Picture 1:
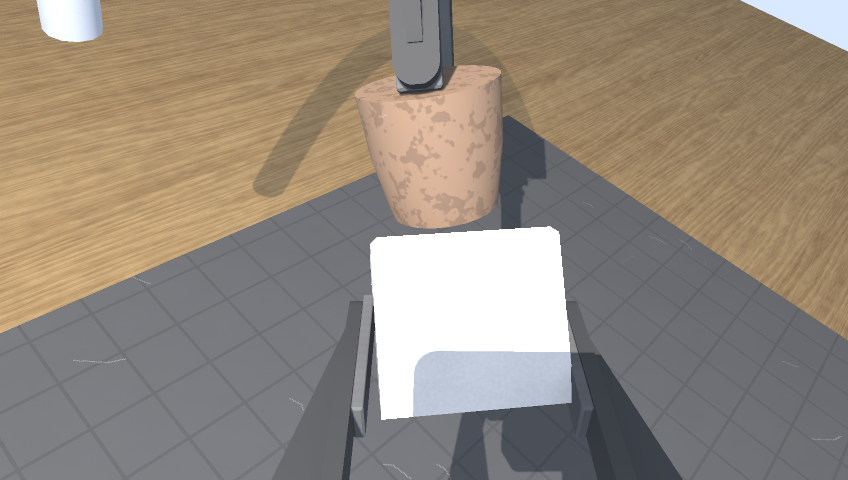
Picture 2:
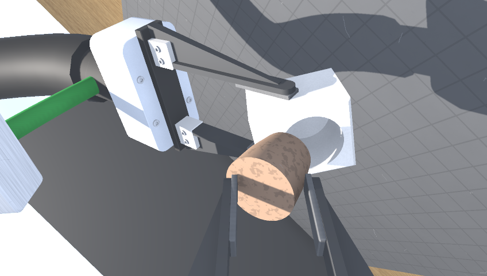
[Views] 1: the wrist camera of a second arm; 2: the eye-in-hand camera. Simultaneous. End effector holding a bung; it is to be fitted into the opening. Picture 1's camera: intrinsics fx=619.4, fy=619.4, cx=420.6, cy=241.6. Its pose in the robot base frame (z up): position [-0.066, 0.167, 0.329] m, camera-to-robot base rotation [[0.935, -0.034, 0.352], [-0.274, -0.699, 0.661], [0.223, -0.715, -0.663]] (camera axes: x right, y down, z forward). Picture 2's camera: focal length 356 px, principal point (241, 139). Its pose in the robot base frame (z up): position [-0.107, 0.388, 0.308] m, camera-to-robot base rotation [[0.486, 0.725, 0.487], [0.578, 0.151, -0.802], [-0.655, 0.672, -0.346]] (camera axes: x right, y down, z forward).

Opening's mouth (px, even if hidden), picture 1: (449, 243)
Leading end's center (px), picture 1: (445, 205)
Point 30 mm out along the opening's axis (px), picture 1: (440, 128)
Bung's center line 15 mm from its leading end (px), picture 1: (436, 143)
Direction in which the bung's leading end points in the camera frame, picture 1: [0.15, 0.89, 0.42]
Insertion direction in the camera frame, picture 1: [0.07, 0.99, -0.09]
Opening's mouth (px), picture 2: (312, 143)
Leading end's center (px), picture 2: (285, 155)
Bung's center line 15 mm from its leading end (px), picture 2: (272, 172)
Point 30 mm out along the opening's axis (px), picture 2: (327, 183)
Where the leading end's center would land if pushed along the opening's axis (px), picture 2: (283, 146)
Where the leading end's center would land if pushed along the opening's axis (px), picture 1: (447, 238)
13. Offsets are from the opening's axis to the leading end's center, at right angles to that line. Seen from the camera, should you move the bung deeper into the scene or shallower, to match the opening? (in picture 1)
Deeper
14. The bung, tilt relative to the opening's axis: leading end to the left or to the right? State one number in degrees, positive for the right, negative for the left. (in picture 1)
4
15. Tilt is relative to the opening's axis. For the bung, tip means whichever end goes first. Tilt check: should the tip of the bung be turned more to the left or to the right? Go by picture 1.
left
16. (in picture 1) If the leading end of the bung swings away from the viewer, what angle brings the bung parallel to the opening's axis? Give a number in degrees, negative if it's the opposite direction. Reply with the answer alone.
-30
